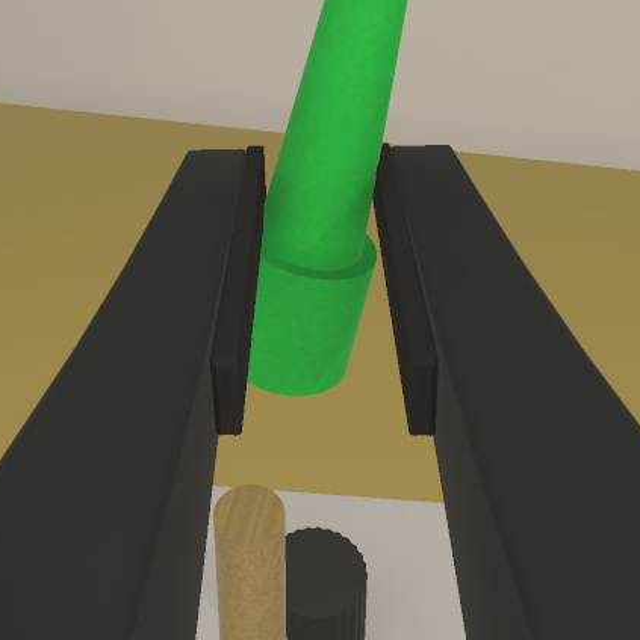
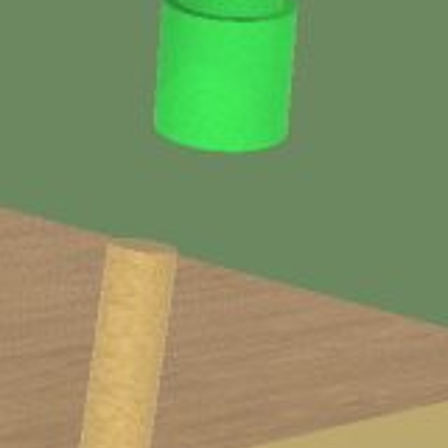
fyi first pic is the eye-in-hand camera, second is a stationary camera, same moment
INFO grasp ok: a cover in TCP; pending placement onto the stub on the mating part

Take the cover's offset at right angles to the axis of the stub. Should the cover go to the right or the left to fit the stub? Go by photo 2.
It should go to the left.

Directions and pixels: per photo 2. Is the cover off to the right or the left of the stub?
It's off to the right.

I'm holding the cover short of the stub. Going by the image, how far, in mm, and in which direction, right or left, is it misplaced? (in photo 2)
6.9 mm, right

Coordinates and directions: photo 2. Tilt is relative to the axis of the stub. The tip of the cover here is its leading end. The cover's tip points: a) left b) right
b

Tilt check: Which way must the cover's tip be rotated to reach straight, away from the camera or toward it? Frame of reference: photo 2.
The tip must be rotated 11° toward the camera.

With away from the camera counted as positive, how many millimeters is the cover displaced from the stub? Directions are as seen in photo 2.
-6.3 mm

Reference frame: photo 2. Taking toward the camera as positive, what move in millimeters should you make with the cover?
-6.3 mm

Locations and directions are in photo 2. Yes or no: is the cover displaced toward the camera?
Yes
